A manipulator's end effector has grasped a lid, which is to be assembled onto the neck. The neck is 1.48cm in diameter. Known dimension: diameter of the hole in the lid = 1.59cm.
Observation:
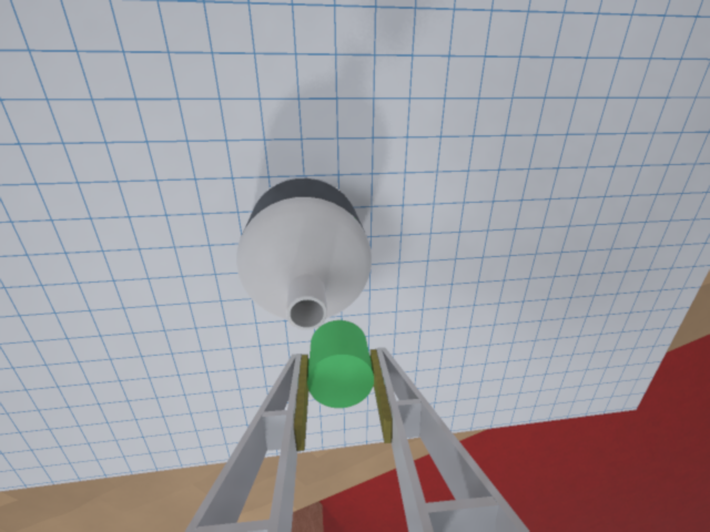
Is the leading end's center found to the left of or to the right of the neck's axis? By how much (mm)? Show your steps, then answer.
Leading end at [338, 344], neck at [307, 313]
Gap along the axis ≈ 15.2 mm
Pushed straight on, it lands at [334, 317]
Its miss has a component of 27.4 px to the right
Scale that way ≈ 2.77 px/mm
Offset = 27.4 / 2.77 = 9.9 mm
Final answer: 9.9 mm right
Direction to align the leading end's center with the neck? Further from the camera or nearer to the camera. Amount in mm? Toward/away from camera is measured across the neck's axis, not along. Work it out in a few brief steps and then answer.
Leading end at [338, 344], neck at [307, 313]
Gap along the axis ≈ 15.2 mm
Pushed straight on, it lands at [334, 317]
Its miss has a component of 6.0 px further from the camera
Scale that way ≈ 2.28 px/mm
Offset = 6.0 / 2.28 = 2.6 mm
Final answer: 2.6 mm nearer
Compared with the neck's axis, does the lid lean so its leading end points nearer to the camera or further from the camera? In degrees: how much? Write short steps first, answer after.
If it were straight, the lid would be seen about 40° from end-on
It's seen about 34° from end-on
Its rear end leans 40 - 34 = 6° nearer to the camera, so its leading end points further from the camera
Final answer: 6 degrees further
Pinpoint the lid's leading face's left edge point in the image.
[310, 346]
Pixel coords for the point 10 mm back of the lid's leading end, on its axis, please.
[339, 363]
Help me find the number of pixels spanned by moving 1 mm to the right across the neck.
2.8
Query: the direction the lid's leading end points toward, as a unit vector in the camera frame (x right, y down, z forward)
[-0.08, -0.36, 0.93]
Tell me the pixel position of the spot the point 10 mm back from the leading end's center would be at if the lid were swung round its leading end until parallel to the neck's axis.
[341, 365]
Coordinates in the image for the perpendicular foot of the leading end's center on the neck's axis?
[307, 340]
